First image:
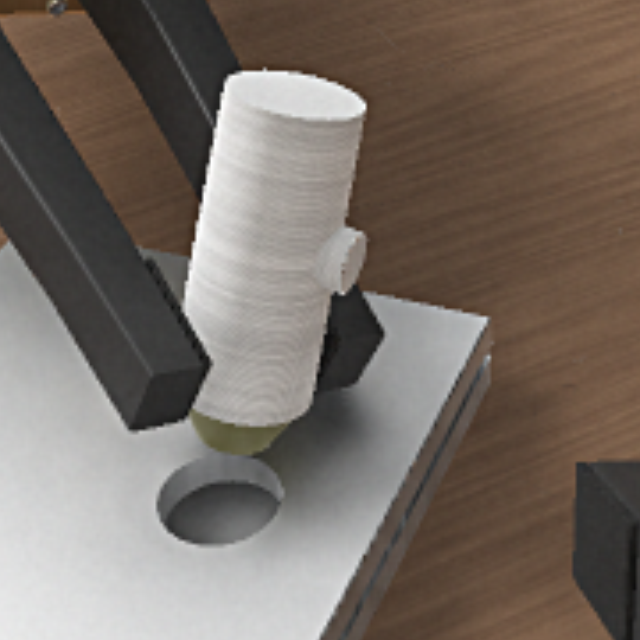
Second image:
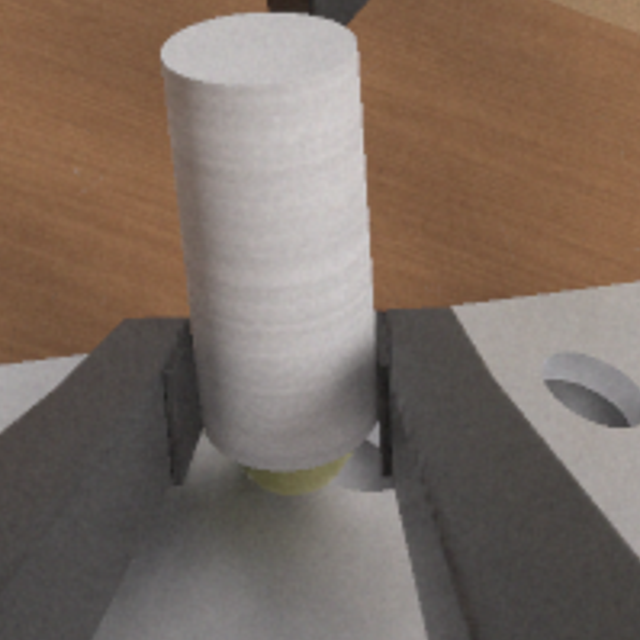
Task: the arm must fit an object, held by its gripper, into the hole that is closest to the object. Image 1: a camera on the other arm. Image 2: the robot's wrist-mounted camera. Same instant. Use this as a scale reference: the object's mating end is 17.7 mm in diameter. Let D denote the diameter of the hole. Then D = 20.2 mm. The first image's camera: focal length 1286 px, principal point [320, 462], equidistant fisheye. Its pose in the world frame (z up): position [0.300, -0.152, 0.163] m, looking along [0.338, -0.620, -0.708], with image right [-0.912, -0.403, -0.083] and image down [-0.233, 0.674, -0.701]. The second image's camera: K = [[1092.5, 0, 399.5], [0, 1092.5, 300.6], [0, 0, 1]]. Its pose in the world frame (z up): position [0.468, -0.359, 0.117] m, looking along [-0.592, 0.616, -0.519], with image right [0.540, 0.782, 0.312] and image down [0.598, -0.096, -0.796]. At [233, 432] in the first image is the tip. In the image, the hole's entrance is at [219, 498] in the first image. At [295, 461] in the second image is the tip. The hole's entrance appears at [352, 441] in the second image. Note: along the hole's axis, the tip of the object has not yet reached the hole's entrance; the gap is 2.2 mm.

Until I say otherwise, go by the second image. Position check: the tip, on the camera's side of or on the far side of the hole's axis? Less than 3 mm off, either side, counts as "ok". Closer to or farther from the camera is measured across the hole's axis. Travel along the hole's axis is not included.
Camera's side
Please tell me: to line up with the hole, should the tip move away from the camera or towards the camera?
Away
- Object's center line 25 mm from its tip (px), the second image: [282, 310]
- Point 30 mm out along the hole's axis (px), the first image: [190, 355]
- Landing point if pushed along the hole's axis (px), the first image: [235, 442]
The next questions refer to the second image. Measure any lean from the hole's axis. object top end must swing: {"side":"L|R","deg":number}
{"side":"R","deg":18.2}
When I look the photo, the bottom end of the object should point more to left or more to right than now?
left
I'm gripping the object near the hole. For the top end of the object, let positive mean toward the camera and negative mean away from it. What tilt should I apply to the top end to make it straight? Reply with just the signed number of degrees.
-4.9
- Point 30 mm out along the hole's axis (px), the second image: [418, 274]
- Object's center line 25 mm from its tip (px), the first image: [257, 299]
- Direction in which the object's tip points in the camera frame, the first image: [-0.18, 0.81, 0.55]
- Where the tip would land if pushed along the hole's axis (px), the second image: [291, 473]
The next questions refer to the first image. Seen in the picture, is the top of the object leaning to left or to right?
right
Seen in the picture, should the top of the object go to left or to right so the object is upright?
left
